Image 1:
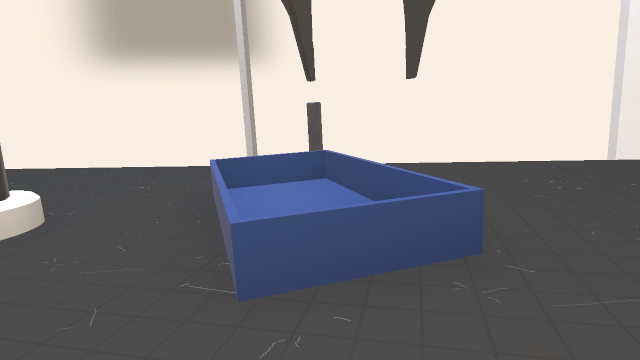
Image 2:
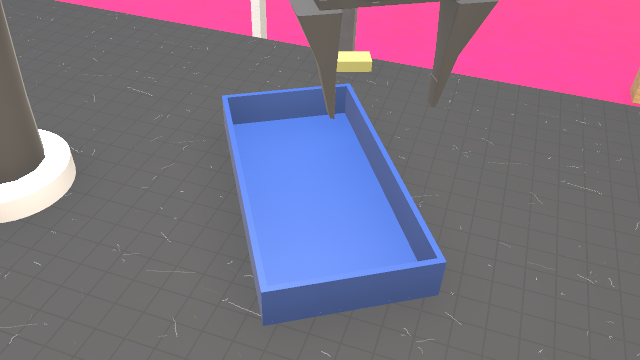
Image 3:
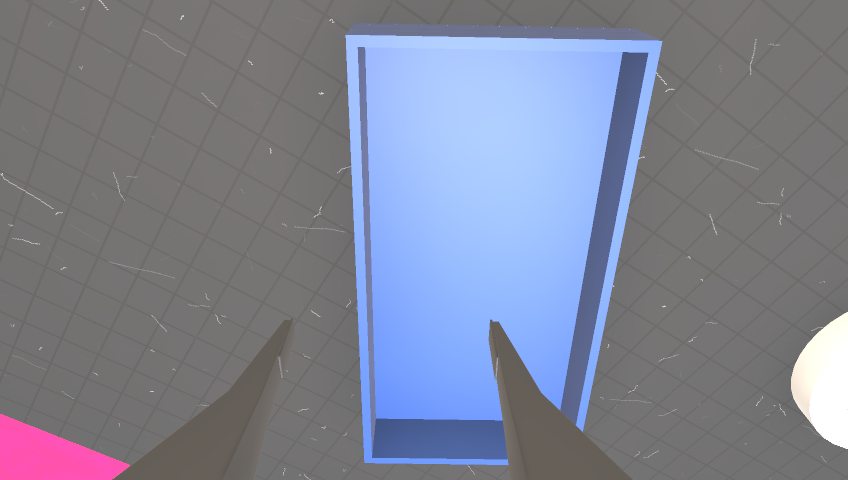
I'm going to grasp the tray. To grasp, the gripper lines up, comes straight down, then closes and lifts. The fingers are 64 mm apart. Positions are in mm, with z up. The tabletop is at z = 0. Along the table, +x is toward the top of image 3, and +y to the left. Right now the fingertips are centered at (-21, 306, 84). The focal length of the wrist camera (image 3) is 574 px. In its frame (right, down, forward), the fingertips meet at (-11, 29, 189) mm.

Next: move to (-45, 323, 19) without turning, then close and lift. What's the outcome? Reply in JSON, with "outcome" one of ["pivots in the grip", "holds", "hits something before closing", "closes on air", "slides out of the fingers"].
{"outcome": "holds"}
